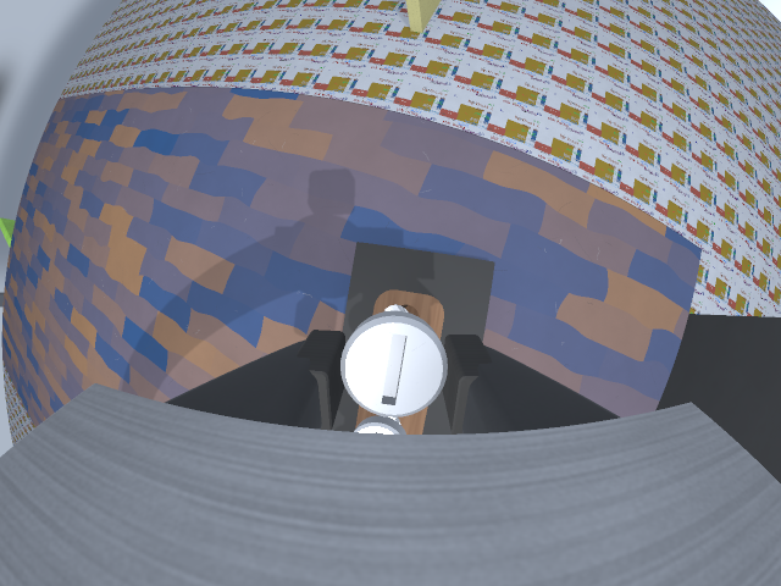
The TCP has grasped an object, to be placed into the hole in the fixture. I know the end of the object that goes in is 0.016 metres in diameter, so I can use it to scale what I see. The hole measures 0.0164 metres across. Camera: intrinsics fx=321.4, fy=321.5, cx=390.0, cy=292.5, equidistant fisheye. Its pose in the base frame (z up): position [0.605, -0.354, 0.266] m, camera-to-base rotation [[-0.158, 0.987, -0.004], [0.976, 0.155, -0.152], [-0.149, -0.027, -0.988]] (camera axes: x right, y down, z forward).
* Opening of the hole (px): [405, 318]
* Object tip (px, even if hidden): [395, 318]
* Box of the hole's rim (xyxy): [392, 304, 419, 332]
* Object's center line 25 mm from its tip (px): [395, 325]
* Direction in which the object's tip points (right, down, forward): [0.02, -0.07, 1.00]

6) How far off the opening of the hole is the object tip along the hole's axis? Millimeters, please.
Unclear from nearly end-on: about 0 to 13 mm. A side view would settle it.
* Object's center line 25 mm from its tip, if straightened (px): [388, 320]
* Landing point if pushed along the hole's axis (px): [397, 317]
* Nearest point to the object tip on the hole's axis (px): [404, 319]

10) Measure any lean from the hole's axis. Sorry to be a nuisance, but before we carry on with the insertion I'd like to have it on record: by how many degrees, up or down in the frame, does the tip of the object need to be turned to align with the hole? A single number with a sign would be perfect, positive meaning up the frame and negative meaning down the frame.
-6°

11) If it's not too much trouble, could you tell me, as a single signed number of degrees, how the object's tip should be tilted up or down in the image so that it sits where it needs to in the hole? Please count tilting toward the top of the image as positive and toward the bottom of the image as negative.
-6°

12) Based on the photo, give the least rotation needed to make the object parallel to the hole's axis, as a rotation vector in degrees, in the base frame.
[8, -5, 0]

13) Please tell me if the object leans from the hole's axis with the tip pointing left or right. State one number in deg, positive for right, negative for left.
-7

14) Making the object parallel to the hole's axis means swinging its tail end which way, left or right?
Left

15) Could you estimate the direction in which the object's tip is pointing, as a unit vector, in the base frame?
[-0.08, -0.14, -0.99]

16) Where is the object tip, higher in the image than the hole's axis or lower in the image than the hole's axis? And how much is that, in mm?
1 mm higher
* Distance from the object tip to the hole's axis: 5 mm
